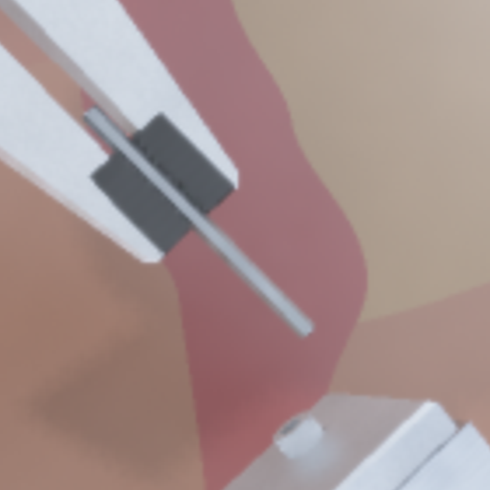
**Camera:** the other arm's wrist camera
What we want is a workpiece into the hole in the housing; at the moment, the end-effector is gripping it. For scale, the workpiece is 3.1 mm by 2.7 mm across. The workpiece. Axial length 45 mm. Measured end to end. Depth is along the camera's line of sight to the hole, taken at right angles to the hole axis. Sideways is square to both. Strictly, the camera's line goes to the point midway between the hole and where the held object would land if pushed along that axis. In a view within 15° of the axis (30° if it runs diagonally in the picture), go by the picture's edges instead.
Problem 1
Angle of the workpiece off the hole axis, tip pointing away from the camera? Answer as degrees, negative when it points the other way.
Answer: -7
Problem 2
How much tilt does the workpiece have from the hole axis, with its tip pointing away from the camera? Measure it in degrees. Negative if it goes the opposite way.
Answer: -7
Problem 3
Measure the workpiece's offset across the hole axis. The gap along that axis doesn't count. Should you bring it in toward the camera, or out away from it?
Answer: In toward the camera
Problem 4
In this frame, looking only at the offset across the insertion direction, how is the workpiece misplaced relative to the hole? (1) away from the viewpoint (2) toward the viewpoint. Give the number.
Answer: 1
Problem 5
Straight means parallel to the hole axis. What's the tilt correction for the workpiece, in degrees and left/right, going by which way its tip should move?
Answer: 6° left
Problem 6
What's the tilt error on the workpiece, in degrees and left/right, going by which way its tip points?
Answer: 6° right
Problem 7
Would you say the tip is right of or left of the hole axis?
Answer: Right
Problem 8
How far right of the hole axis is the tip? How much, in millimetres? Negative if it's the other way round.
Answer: 11
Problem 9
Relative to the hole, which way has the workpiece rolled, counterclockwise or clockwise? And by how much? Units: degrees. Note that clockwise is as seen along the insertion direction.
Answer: Unclear from this view: probably between 49° clockwise and 32° counterclockwise. I'd look again from closer, or from another side.
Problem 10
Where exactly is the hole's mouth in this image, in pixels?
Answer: (290,426)
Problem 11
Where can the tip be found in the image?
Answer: (308,332)
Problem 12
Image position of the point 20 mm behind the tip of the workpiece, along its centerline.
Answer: (214,237)
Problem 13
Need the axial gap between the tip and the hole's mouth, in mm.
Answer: 8
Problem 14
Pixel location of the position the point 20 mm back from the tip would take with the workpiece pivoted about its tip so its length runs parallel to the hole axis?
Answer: (225,230)
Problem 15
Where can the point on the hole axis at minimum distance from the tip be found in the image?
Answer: (257,386)
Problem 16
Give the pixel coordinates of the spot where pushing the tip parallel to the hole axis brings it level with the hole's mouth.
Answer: (340,371)
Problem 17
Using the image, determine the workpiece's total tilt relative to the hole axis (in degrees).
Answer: 9
